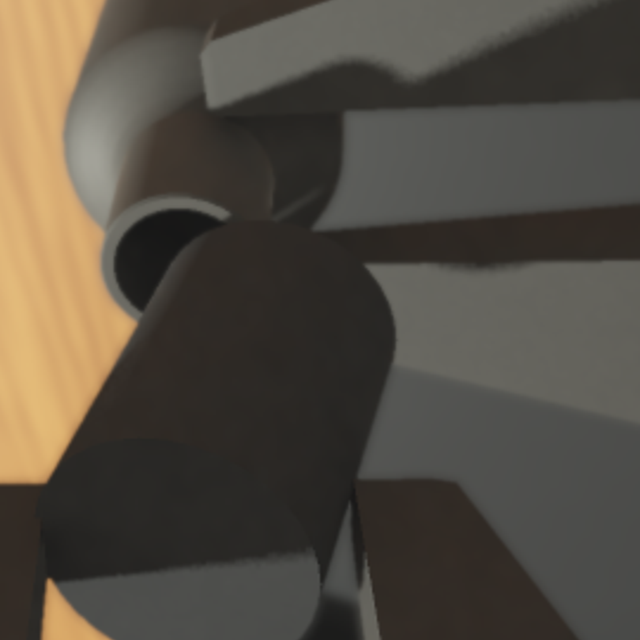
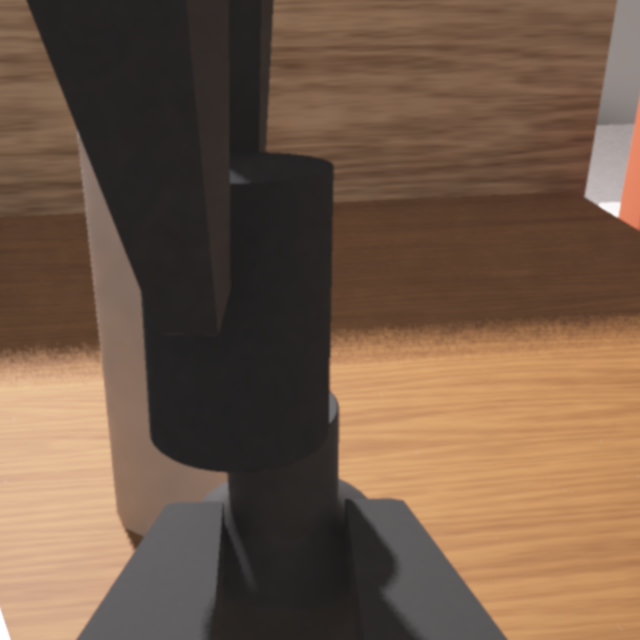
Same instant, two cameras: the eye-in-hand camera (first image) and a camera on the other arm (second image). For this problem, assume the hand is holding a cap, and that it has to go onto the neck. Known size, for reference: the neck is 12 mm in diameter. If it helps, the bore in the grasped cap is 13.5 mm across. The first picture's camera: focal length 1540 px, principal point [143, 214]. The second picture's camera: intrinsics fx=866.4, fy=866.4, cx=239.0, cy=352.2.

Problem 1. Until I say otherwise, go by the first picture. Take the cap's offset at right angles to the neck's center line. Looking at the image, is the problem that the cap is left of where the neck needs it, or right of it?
It's right of it.
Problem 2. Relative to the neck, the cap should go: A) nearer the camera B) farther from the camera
A
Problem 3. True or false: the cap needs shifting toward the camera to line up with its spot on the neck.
True
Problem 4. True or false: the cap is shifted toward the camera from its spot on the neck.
False
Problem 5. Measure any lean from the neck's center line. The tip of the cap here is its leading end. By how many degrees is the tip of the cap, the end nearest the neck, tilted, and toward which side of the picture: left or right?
12° to the right
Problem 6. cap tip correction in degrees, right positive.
-12
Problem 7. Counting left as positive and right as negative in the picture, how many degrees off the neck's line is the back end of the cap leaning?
12°
